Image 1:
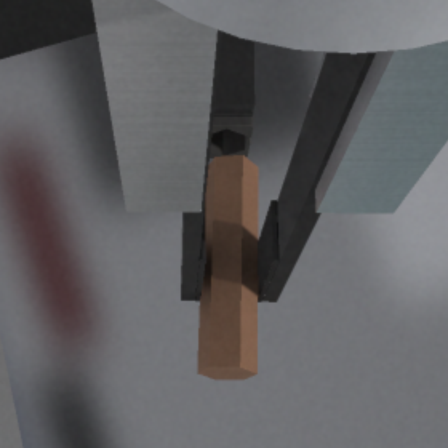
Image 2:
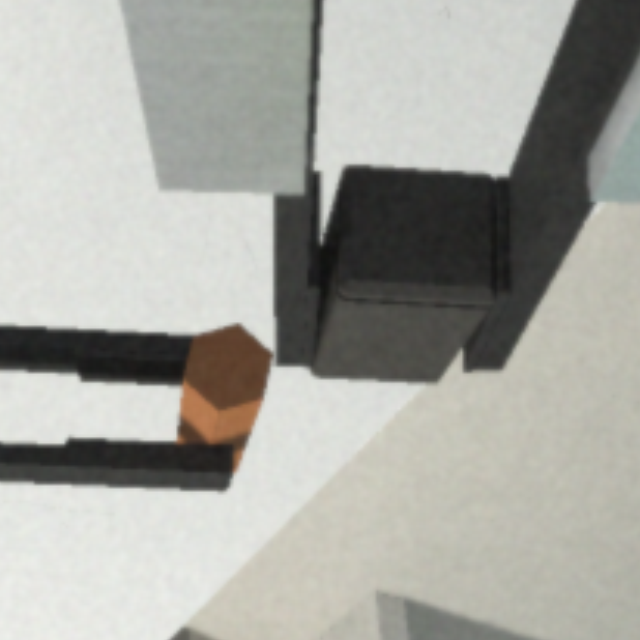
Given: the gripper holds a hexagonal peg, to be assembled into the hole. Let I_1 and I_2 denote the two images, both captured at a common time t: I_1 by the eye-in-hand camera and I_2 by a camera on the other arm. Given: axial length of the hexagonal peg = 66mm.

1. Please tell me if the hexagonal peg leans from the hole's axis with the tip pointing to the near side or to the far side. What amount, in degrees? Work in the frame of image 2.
Near side, 1 degree

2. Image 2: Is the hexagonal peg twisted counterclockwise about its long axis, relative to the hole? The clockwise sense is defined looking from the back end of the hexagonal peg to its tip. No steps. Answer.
No

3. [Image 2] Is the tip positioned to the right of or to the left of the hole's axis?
Left

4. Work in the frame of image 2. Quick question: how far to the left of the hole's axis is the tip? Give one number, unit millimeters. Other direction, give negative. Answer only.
21.5

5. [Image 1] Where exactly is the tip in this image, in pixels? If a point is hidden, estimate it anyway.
(231,169)

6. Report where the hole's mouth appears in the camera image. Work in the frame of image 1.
(224,143)

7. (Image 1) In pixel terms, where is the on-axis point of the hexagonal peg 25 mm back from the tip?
(229,241)

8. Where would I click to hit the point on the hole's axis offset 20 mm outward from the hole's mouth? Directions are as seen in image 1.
(225,193)

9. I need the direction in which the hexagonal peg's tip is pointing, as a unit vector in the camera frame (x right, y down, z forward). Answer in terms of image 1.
[0.06, -0.94, 0.32]

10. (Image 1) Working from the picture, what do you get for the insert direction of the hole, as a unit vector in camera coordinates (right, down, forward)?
[0.03, -0.95, 0.30]

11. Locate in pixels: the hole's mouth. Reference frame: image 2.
(375,326)

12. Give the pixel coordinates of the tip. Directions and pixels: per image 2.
(228,366)

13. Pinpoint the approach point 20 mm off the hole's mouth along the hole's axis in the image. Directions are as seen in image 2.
(356,366)

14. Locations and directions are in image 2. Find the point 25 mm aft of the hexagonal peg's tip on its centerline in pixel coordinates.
(220,402)

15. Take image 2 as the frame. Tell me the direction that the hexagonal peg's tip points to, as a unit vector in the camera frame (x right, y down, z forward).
[0.11, -0.26, -0.96]

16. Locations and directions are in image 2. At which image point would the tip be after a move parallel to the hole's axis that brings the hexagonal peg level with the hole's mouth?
(235,319)

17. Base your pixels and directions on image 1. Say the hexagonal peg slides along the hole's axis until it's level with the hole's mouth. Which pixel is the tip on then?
(230,104)

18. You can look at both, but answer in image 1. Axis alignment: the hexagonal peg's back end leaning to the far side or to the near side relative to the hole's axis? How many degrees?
Near side, 1 degree
